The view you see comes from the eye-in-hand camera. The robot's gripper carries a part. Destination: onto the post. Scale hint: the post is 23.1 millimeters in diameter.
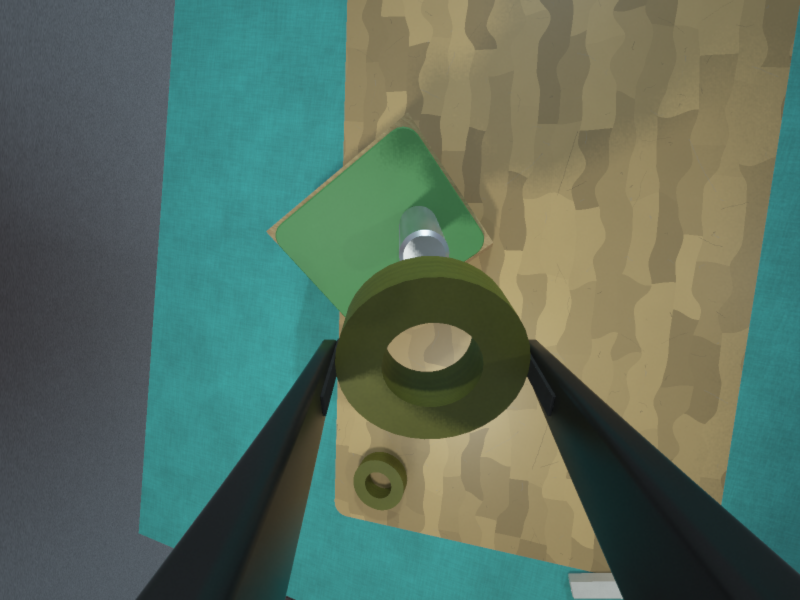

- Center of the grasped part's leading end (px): [427, 335]
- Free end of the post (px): [424, 256]
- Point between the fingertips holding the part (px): [429, 346]
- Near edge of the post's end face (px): [421, 235]
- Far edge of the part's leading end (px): [439, 400]
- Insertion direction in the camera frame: [0.00, -0.42, 0.91]
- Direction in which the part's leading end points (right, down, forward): [0.00, -0.42, 0.91]
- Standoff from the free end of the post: 71 mm
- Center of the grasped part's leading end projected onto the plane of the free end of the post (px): [416, 254]
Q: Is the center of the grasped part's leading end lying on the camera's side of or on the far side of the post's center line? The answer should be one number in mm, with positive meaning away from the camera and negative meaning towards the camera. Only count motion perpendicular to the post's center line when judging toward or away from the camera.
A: -1
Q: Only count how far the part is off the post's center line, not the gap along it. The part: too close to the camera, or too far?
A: Too close
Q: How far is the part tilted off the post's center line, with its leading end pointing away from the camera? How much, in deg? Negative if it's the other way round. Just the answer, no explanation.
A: 0
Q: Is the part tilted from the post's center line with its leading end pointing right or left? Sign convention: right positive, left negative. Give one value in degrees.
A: 0
